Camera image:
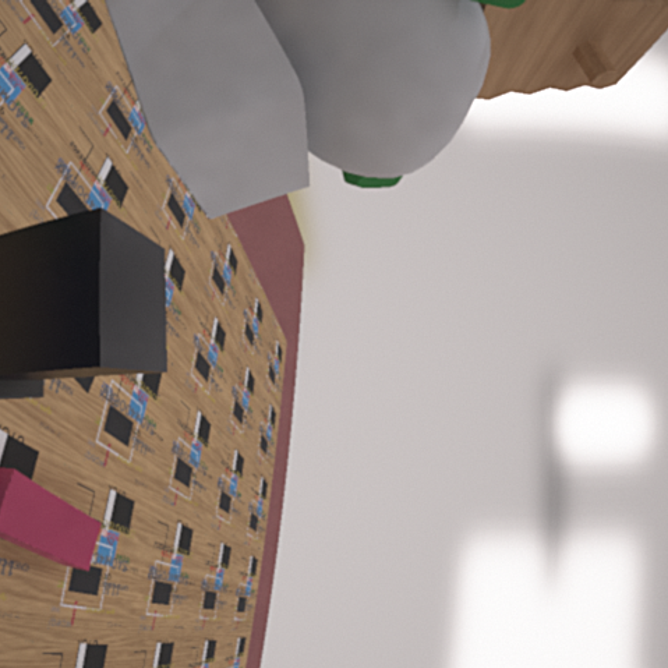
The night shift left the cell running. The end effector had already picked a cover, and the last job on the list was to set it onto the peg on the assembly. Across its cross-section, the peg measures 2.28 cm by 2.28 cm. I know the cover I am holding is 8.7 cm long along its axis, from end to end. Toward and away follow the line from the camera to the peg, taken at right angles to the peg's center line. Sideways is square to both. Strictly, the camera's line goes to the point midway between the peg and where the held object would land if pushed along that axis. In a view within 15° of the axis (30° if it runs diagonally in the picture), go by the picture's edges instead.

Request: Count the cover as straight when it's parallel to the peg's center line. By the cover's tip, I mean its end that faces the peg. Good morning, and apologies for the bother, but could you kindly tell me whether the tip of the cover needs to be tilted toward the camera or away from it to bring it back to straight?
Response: Away
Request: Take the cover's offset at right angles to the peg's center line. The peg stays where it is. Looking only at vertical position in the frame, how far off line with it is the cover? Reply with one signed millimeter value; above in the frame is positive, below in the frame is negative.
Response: +27.9 mm
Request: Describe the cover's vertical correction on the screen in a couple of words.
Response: Move it down
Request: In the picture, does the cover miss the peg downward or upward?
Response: It misses upward in the picture.
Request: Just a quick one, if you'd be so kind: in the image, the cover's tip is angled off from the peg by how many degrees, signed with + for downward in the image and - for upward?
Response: +11.6°
